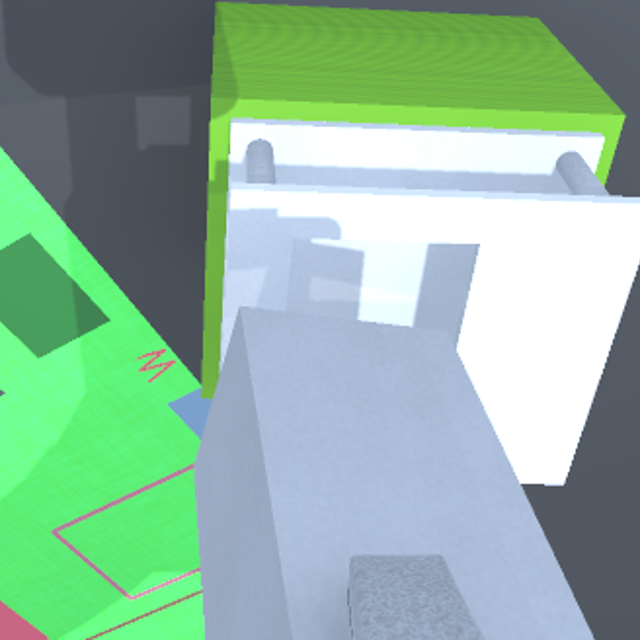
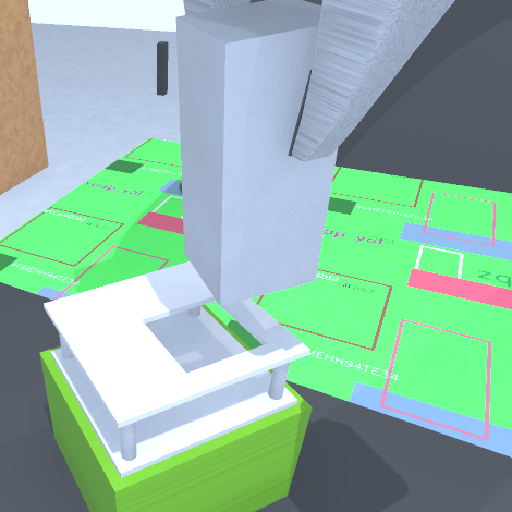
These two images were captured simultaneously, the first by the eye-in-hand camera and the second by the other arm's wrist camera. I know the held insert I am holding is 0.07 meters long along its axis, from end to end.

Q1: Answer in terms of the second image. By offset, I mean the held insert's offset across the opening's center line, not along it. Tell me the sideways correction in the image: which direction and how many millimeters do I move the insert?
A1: Left, 12.0 mm
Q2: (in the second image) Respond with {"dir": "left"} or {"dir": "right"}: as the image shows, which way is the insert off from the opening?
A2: {"dir": "right"}
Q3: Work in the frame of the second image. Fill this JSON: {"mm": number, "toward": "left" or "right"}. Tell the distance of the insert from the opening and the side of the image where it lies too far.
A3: {"mm": 12.0, "toward": "right"}
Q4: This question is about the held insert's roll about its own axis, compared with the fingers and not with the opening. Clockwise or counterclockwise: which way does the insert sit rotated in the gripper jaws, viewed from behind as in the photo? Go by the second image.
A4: Clockwise
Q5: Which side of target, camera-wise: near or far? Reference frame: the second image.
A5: Far.
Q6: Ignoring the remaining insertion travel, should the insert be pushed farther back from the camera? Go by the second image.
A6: No.
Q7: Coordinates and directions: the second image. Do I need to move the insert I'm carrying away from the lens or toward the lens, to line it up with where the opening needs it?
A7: I need to move it toward the lens.
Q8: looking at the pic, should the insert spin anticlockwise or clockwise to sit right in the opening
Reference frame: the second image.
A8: anticlockwise
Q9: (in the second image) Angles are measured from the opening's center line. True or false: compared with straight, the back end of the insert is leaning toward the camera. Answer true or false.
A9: true
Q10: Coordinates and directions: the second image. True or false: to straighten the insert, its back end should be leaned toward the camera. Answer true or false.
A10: false
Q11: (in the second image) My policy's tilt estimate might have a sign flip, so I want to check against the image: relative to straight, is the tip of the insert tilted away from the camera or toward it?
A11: The tip is tilted away from the camera.
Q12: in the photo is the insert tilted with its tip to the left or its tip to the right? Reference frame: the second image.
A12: right
